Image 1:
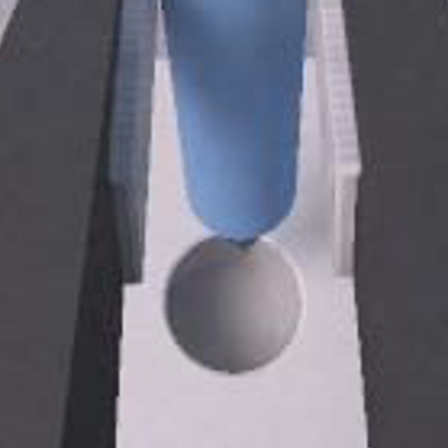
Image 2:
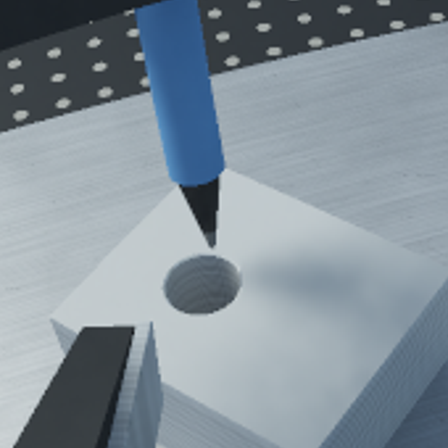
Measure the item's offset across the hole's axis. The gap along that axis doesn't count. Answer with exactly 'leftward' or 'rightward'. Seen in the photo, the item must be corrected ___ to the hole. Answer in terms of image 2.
leftward
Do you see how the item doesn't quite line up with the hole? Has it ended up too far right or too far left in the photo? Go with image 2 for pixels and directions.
It's ended up too far right.
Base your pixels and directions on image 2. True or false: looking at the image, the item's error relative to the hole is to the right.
True
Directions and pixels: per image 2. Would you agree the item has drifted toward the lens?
No
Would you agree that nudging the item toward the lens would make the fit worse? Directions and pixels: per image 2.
No
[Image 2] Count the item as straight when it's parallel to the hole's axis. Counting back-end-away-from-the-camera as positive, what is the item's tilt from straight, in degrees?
10 degrees
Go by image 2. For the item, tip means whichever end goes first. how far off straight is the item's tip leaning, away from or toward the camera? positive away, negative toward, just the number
-10°
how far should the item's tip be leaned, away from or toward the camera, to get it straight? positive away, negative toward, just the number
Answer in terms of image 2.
+10°
